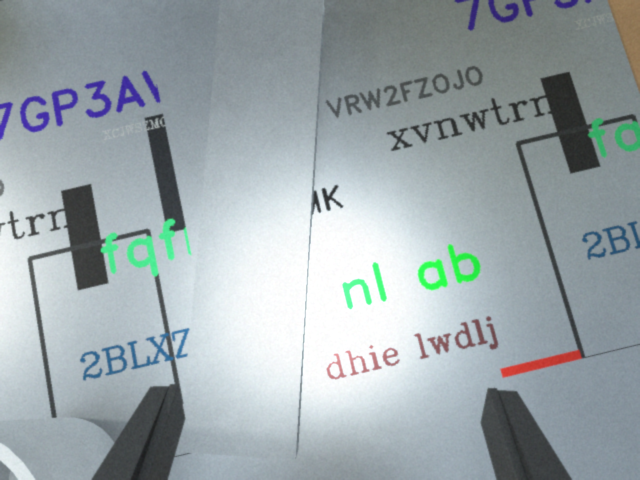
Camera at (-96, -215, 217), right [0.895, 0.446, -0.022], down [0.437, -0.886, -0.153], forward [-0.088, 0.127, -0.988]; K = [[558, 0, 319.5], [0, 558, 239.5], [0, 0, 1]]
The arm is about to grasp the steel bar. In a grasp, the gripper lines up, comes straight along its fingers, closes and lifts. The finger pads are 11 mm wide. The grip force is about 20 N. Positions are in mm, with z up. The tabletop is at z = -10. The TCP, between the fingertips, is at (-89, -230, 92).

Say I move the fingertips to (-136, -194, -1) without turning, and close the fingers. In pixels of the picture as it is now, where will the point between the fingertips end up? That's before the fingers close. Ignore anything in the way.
(264, 233)

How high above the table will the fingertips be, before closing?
9 mm

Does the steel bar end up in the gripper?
Yes.

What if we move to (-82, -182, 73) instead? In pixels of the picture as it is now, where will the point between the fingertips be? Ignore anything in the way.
(437, 233)

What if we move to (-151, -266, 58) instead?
(75, 403)

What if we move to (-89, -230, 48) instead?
(332, 381)

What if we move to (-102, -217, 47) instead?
(311, 321)

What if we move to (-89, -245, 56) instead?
(307, 435)

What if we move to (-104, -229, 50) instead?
(287, 357)
